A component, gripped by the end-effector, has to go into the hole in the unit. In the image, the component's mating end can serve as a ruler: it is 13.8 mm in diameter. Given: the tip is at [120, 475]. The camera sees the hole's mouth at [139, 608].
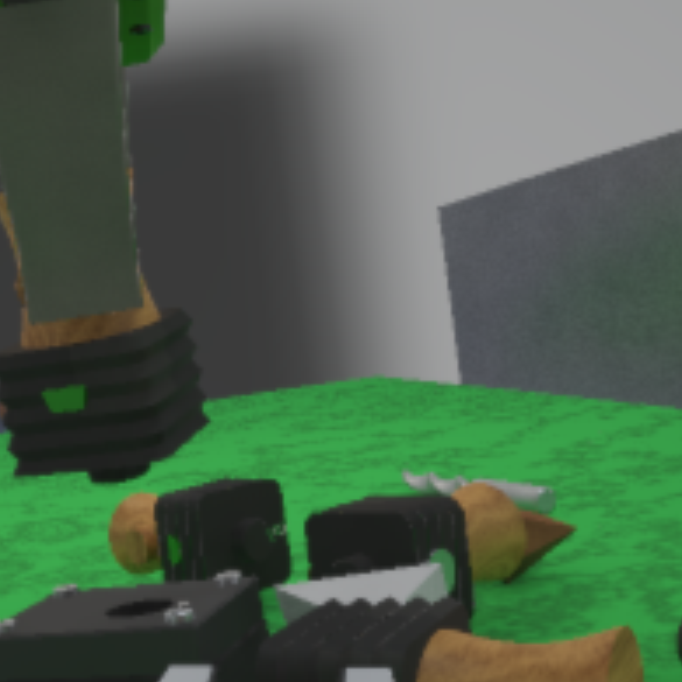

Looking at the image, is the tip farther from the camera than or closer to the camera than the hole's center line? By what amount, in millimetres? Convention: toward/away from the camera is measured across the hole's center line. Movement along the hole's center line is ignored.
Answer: Hard to tell from this view: somewhere between 13.0 mm closer and 4.0 mm farther. I'd look again from closer, or from another side.

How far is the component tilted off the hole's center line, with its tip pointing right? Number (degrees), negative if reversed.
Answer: +3

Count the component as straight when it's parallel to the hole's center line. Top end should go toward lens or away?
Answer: away

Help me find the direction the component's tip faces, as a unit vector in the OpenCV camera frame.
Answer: [0.17, 0.94, 0.30]

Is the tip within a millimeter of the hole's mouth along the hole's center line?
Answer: No

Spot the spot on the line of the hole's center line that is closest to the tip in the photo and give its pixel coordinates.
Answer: [118, 474]

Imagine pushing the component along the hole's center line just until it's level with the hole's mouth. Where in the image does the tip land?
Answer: [141, 609]
